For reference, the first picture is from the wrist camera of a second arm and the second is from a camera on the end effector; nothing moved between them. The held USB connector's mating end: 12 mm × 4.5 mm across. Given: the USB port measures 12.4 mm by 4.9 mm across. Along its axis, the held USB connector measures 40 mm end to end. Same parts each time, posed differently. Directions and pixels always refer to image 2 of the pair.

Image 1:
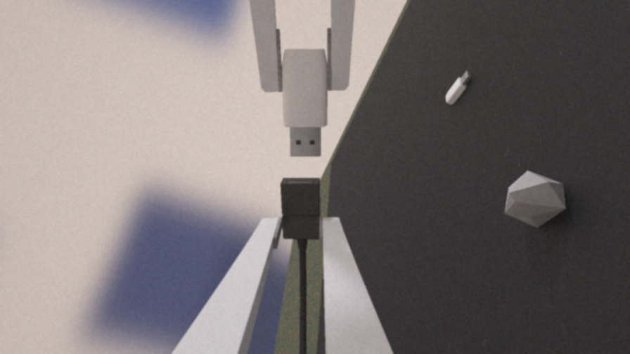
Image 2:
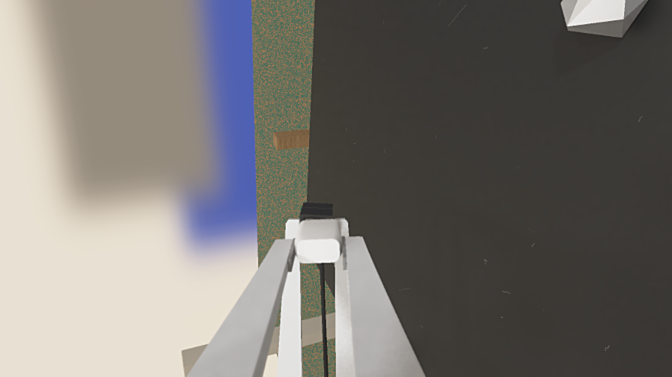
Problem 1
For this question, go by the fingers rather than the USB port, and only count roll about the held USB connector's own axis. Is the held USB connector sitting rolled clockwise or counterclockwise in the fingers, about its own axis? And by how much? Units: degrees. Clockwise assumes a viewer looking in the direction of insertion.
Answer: 0°
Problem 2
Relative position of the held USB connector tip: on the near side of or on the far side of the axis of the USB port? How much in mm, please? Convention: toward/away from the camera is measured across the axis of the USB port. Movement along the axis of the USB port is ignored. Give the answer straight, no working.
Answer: near side, 2.6 mm
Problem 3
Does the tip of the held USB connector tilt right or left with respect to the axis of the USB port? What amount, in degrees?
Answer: left, 1°
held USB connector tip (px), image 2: x=320, y=224

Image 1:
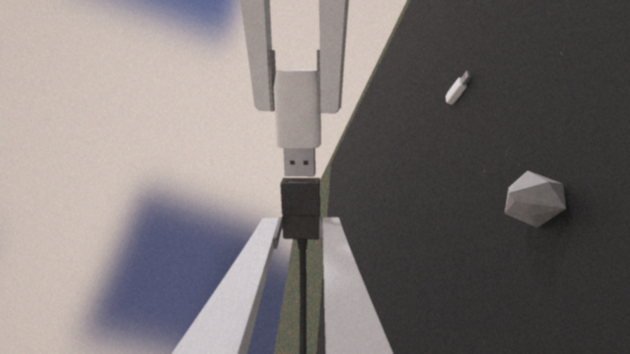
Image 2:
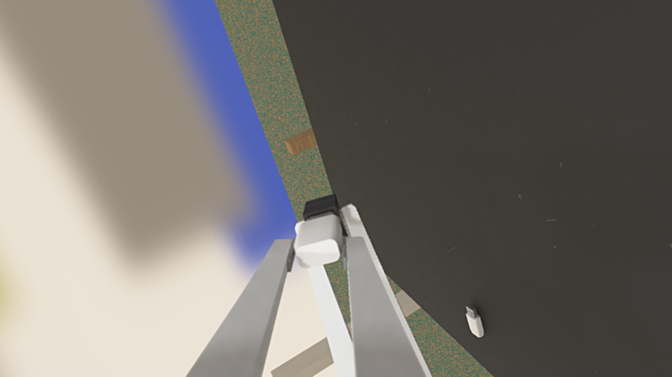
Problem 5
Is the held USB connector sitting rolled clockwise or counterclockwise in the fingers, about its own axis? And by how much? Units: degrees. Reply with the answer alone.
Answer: counterclockwise, 13°
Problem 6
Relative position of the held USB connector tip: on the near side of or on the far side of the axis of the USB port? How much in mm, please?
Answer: 0.0 mm
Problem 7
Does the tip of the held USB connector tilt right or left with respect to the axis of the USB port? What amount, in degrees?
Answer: 0°
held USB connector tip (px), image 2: x=321, y=220
